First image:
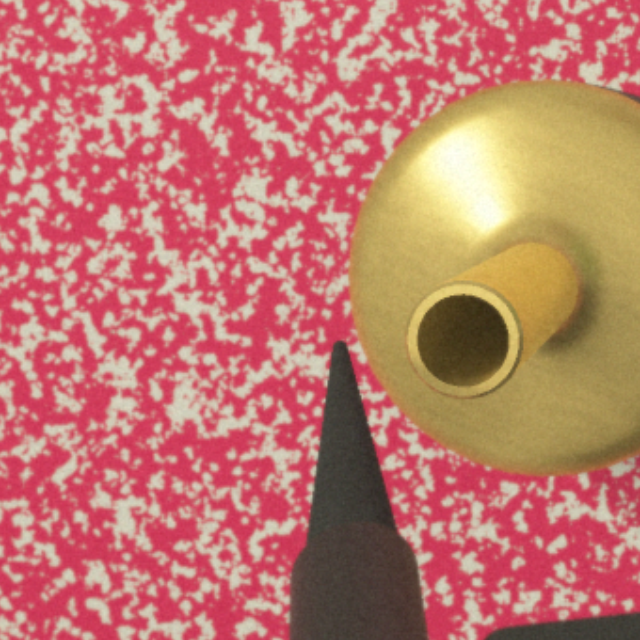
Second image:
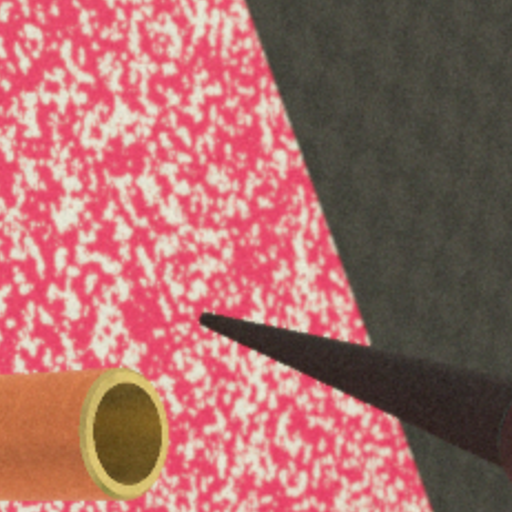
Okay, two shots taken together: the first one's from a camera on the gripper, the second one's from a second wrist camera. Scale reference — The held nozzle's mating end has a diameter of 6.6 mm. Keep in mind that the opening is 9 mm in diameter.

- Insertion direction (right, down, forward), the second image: [-0.84, 0.00, 0.55]
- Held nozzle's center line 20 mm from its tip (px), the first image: (346, 441)
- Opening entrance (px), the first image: (463, 340)

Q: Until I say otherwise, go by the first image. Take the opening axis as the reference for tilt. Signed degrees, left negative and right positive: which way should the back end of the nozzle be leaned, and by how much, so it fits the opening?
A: -18°

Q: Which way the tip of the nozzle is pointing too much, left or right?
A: It points too much to the left.
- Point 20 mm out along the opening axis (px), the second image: (316, 427)
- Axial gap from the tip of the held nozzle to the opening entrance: 7.1 mm
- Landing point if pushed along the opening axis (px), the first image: (362, 334)
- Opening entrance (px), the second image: (128, 433)
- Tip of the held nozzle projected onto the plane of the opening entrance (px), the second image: (141, 324)

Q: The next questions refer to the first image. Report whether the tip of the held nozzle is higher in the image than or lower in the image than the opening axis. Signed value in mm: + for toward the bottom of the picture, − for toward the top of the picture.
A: -0.5

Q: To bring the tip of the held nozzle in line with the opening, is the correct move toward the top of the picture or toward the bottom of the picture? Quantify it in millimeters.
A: 0.5 mm down

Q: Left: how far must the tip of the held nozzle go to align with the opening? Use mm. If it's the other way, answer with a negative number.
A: -9.9

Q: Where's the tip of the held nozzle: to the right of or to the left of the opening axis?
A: Left
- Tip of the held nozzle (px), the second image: (205, 319)

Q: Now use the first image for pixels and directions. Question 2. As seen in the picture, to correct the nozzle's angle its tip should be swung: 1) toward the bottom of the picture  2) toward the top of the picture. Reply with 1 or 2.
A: 1

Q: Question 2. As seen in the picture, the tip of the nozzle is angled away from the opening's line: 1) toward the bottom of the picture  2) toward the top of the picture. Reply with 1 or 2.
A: 2
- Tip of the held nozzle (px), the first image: (339, 347)
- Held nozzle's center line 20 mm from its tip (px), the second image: (352, 368)
